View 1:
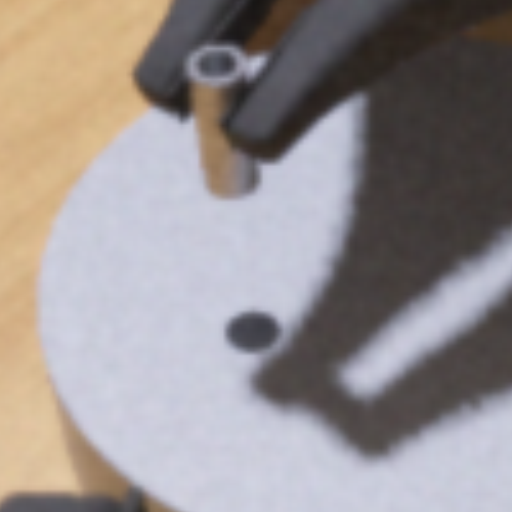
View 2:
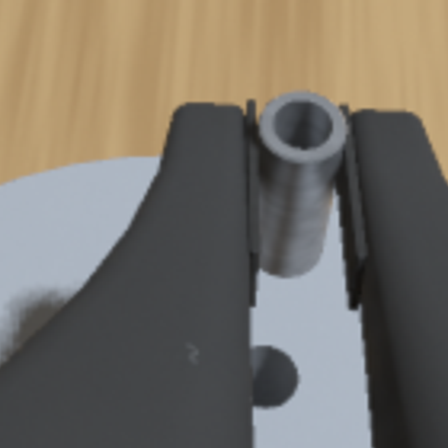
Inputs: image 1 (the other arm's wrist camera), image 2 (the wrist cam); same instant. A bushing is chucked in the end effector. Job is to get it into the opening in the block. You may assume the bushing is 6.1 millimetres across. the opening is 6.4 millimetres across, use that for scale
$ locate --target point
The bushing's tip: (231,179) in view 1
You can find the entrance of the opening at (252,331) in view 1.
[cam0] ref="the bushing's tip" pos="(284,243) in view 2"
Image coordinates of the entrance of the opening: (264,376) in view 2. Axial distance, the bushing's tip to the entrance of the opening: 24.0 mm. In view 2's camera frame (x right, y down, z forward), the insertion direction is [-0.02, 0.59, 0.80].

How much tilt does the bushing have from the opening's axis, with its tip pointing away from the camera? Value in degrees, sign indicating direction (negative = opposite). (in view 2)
0.1
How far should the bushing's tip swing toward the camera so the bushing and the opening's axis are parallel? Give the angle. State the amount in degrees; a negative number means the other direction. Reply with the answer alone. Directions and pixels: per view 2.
0.1
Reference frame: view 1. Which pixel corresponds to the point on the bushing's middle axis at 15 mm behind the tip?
(217,72)
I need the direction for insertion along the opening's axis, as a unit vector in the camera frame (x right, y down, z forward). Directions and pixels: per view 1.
[-0.04, 0.61, 0.79]
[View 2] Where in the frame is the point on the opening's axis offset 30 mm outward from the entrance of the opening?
(291,204)
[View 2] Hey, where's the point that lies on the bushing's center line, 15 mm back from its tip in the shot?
(301,133)
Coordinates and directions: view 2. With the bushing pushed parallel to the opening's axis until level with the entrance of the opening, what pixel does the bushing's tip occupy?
(263,375)
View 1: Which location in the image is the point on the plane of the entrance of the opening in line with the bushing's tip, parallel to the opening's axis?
(252,332)
